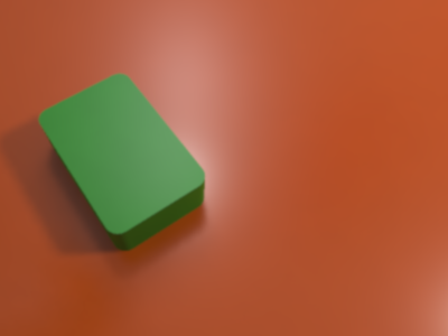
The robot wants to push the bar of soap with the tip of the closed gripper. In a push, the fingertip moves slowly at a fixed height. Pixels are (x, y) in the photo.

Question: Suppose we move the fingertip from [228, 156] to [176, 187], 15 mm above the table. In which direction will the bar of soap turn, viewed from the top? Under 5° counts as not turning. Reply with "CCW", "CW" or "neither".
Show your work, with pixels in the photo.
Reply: In the photo, it goes mostly left.
The center of mass is at [122, 158].
The push's line passes below the center of mass.
Pushing left, below the center of mass, turns it clockwise.
Answer: CW
